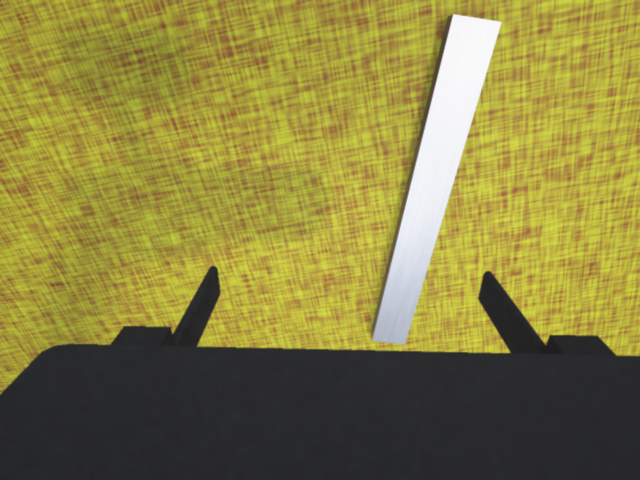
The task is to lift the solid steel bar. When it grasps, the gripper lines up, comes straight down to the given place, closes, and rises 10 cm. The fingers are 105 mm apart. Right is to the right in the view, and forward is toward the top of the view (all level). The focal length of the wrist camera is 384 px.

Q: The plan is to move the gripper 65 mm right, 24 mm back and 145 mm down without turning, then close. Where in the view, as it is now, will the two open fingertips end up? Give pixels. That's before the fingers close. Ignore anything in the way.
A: (355, 207) and (492, 209)

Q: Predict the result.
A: It's held firmly, and lifts cleanly.
